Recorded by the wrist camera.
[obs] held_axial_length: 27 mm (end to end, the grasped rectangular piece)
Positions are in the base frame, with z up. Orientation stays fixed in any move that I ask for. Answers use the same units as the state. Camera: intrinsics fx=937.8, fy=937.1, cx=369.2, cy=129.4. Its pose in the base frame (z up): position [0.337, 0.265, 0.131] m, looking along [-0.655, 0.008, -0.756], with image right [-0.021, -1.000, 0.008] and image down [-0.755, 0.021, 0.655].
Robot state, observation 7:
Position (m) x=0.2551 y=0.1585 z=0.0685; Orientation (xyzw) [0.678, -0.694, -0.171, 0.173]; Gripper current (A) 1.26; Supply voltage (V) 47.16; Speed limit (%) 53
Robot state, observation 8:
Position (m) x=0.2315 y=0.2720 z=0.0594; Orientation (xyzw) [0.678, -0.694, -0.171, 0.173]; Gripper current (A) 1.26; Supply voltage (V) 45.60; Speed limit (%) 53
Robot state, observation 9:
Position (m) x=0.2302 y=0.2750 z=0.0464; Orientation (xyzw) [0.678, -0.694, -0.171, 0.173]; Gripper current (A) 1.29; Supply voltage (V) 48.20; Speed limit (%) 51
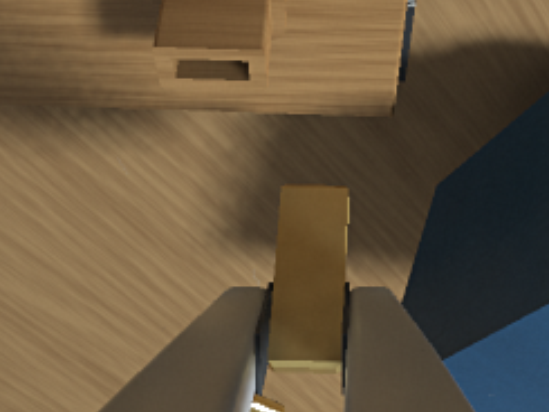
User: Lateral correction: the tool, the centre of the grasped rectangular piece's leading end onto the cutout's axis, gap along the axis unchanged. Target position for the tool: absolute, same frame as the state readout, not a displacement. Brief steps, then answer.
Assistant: Now at x=0.2302 y=0.2750 z=0.0464
Move by x=0.0203 y=0.0130 z=0.0047
x: 0.2302 + 0.0203 = 0.2505
y: 0.2750 + 0.0130 = 0.2880
z: 0.0464 + 0.0047 = 0.0511
So: x=0.2505 y=0.2880 z=0.0511

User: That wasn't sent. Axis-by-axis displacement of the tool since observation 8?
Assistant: x=-0.0013 y=0.0030 z=-0.0130

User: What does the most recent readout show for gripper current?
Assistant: 1.29 A

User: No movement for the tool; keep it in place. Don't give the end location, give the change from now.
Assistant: x=0.0000 y=0.0000 z=0.0000
